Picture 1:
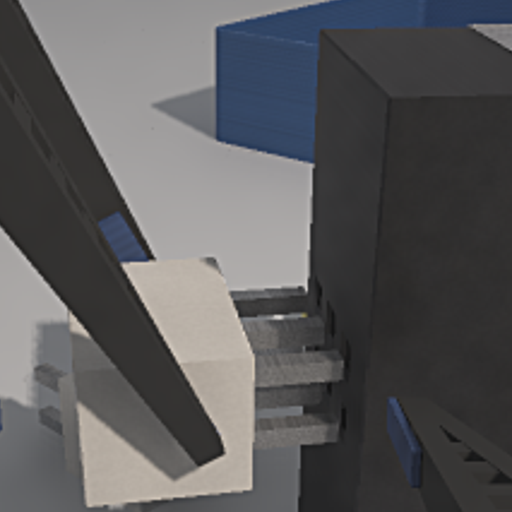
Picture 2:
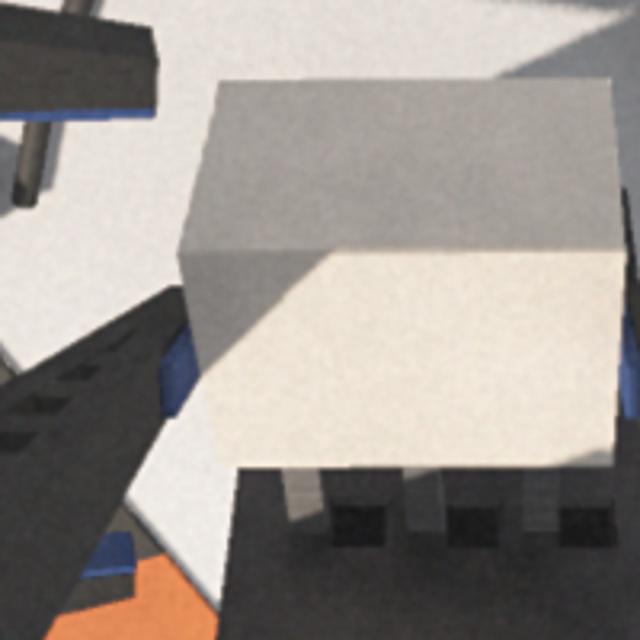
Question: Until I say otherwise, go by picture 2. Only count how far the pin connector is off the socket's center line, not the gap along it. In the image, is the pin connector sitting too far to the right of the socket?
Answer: No

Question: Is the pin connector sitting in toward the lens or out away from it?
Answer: in

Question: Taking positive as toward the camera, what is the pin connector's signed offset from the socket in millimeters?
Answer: +1.8 mm

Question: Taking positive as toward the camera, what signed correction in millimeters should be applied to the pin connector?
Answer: -1.8 mm

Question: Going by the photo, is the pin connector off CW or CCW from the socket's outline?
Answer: It's off 2° CW.

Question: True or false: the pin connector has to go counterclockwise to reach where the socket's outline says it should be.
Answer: True.

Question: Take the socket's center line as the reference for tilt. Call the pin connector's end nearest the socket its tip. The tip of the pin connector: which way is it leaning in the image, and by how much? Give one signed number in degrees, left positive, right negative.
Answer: -3°

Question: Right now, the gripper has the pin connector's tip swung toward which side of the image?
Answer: Right
